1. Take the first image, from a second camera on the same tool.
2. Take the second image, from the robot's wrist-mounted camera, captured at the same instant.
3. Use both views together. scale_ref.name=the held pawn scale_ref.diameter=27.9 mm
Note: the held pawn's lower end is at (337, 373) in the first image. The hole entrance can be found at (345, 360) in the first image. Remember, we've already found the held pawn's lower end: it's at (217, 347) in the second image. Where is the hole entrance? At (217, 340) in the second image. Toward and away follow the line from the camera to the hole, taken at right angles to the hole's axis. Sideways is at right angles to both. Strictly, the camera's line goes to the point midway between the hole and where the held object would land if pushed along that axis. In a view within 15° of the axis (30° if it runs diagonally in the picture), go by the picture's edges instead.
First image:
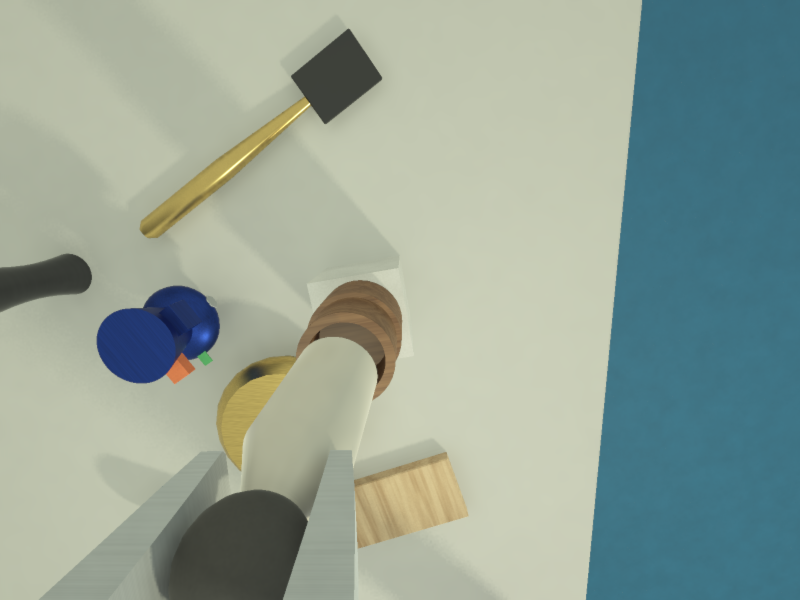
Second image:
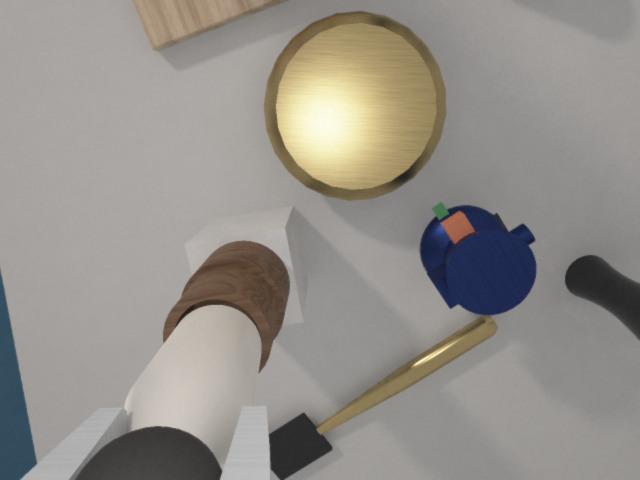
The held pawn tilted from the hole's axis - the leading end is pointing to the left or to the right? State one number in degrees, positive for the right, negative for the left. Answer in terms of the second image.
-1
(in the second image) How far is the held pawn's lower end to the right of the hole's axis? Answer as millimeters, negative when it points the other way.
1
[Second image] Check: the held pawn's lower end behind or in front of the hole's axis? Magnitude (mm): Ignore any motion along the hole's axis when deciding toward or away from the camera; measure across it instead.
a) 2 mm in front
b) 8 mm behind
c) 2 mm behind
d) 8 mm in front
a
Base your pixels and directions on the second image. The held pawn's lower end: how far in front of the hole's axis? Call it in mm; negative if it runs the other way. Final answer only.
2
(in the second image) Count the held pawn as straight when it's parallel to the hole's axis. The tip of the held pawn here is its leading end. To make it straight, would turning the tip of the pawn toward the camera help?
Yes
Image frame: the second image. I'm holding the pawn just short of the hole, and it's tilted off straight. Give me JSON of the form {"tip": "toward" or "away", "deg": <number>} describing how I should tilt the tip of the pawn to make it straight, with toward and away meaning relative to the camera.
{"tip": "toward", "deg": 7}
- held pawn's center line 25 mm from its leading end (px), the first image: (317, 415)
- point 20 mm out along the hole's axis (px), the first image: (337, 383)
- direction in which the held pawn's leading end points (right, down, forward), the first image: [0.09, -0.32, 0.94]
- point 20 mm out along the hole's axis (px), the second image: (201, 371)
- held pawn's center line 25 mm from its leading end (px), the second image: (202, 382)
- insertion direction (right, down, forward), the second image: [0.01, -0.24, 0.97]
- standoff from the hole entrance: 8 mm
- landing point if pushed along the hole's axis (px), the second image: (222, 336)
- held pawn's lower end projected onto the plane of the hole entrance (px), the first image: (340, 364)
